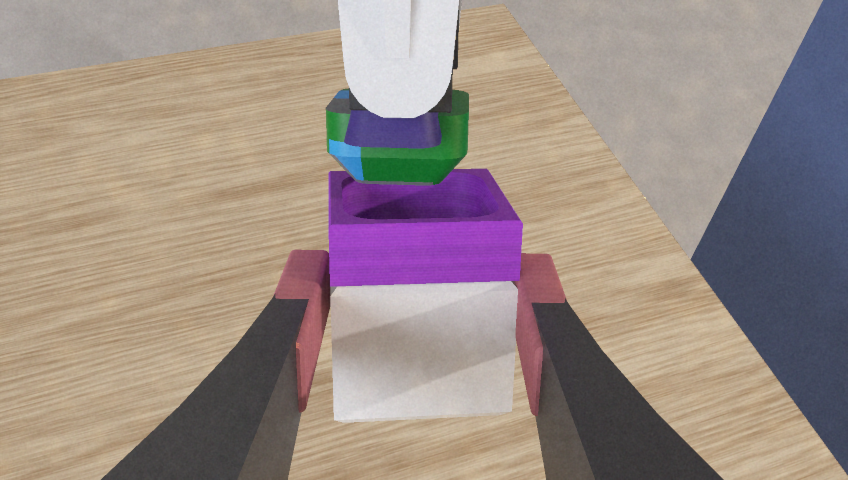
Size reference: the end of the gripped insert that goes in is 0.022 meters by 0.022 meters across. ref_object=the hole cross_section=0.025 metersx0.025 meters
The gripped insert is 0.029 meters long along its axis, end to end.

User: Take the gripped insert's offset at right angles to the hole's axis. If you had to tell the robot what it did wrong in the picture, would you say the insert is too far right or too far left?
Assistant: I'd say it's too far left.
